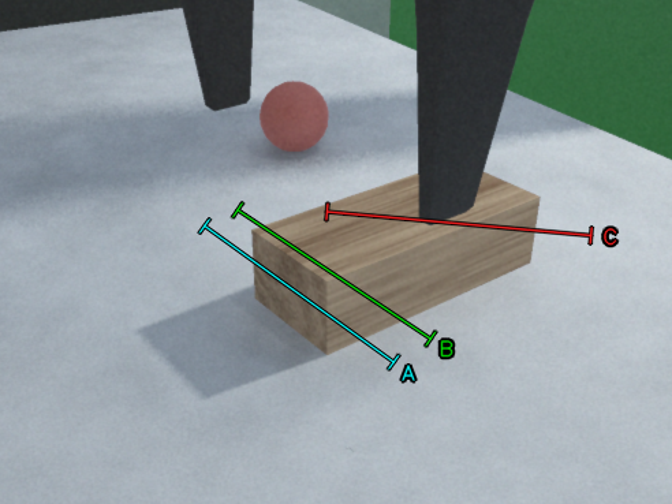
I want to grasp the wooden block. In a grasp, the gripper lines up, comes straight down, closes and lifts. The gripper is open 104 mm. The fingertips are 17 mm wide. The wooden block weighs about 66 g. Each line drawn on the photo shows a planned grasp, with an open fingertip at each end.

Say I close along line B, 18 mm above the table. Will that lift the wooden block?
Yes
